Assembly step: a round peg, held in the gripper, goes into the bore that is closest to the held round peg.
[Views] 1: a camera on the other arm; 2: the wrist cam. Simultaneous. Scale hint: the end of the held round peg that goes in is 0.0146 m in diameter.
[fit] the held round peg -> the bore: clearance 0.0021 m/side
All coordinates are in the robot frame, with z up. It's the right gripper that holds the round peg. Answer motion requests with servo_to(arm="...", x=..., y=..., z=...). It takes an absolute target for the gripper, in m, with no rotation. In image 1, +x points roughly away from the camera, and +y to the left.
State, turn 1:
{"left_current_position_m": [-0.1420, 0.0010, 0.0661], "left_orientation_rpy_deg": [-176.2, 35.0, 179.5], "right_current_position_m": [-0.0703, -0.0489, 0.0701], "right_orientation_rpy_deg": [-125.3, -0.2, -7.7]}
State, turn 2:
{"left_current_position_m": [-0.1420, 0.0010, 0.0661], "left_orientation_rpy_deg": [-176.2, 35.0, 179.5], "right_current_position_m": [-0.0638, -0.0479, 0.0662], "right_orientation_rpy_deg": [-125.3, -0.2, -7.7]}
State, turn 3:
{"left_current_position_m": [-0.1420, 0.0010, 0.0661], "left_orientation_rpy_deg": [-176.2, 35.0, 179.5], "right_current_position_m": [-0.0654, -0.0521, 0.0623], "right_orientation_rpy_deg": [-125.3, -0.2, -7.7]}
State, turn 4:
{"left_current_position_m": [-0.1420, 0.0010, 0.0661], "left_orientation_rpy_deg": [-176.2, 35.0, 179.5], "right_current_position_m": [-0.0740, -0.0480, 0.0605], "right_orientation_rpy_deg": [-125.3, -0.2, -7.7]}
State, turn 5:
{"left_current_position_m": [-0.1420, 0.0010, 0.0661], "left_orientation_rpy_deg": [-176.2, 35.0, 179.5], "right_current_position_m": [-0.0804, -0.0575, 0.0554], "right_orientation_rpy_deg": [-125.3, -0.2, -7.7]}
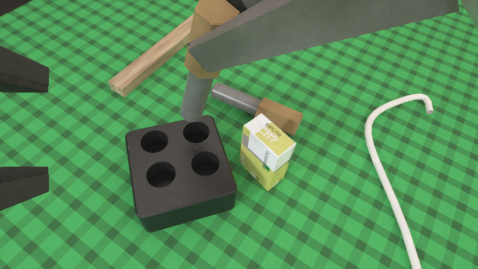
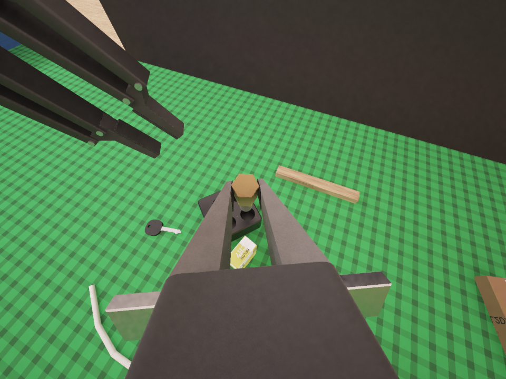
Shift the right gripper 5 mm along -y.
servo_to(arm="right", x=-0.0804, y=-0.0625, z=0.0554)
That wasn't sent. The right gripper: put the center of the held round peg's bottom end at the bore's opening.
servo_to(arm="right", x=-0.0793, y=-0.0598, z=0.0344)
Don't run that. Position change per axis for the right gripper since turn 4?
[-0.0064, -0.0095, -0.0051]
